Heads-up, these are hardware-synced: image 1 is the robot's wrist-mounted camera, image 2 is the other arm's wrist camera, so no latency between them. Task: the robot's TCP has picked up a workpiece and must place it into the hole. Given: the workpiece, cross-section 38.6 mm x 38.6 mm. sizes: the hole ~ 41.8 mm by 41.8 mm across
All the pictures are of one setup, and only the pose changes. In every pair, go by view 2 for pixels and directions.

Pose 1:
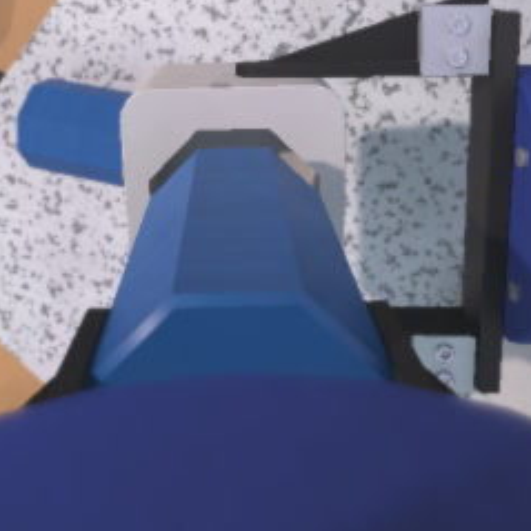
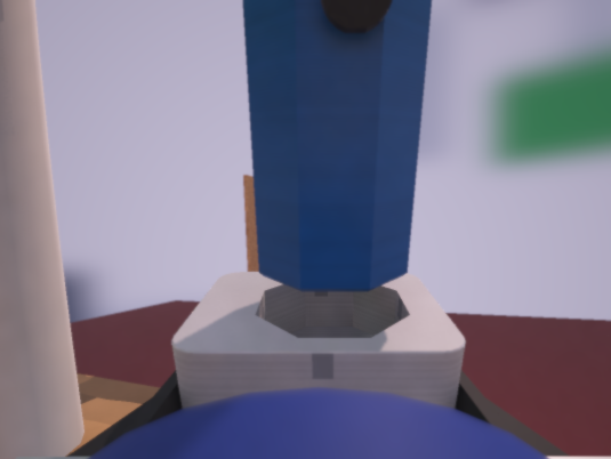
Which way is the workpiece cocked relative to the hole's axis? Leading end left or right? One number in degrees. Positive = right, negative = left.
0.0
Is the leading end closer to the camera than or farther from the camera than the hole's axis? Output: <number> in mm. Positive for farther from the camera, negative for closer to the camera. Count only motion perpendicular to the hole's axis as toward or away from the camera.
0.0
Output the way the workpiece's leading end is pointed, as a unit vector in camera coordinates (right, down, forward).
[0.00, 0.94, 0.34]

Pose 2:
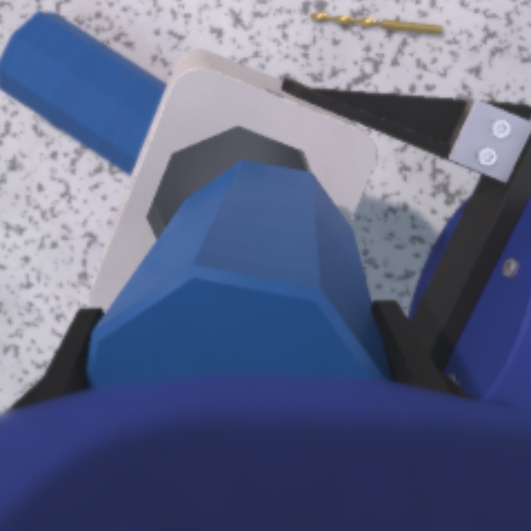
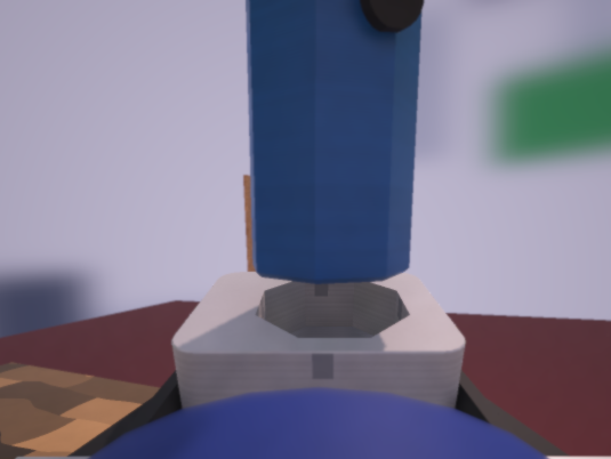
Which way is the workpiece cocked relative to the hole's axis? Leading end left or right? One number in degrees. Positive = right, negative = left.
0.1
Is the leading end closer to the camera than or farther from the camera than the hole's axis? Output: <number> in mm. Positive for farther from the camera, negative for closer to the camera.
-6.0
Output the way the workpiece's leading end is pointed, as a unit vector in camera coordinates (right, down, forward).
[0.00, 0.99, 0.17]

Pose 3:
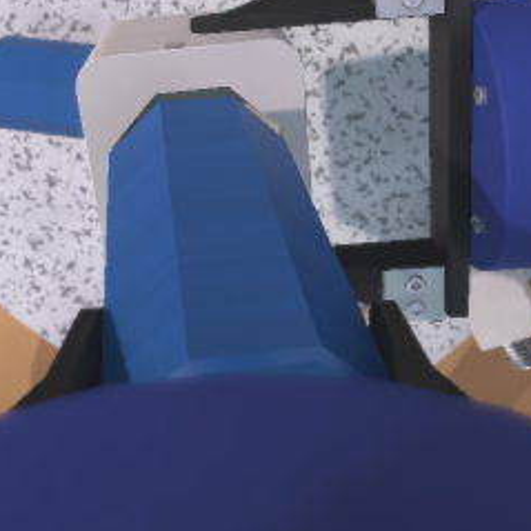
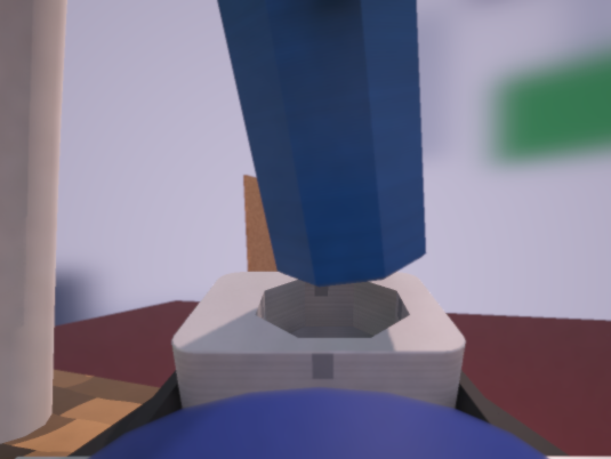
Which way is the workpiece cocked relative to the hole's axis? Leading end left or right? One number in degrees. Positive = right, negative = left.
8.7
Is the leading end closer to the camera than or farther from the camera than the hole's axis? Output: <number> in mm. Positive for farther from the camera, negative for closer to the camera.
0.7
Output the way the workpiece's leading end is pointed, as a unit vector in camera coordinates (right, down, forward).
[0.16, 0.91, 0.40]
